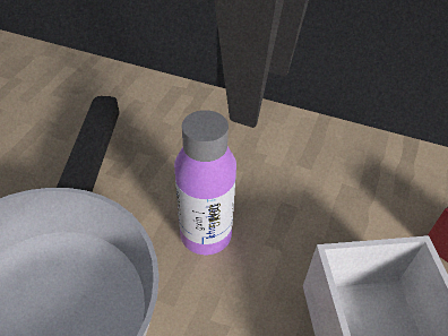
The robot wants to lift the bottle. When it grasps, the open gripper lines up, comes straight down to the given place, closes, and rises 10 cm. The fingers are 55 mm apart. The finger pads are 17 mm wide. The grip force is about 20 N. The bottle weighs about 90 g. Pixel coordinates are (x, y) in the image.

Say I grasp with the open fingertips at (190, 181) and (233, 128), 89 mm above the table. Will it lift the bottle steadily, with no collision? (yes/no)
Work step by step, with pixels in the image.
Way in: clear.
The fingers overlap it by 24 mm from their tips.
Width at the pads: 32 mm
Once gripped, the pads press on it about 25° from head-on.
Weight: about 90 g
Center of mass: (205, 192), 4 mm horizontally from the middle of where it's gripped
The pads can hold that.
Answer: yes
